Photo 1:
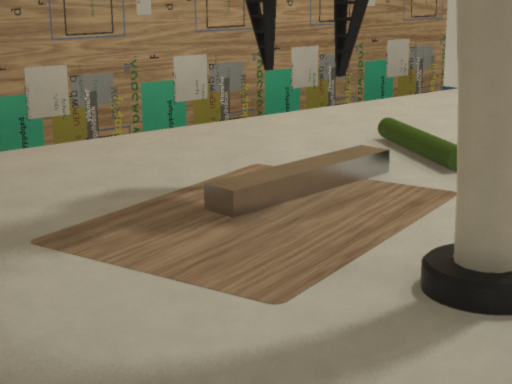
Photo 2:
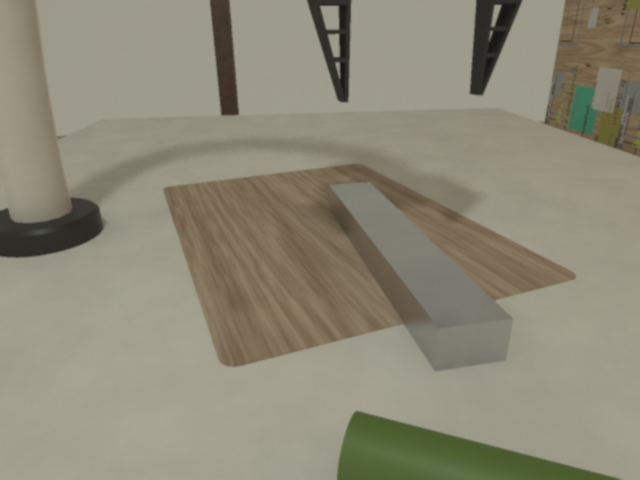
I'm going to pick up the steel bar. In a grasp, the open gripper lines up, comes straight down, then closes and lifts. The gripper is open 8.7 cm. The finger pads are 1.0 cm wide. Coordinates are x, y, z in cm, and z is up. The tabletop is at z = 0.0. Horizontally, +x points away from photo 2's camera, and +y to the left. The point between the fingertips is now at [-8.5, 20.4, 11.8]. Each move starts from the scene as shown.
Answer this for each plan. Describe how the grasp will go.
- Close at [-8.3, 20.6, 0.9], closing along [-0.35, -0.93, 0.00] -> It slips out of the fingers as they lift.
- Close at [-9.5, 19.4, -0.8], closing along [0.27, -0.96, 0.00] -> A finger hits the table on the way in.
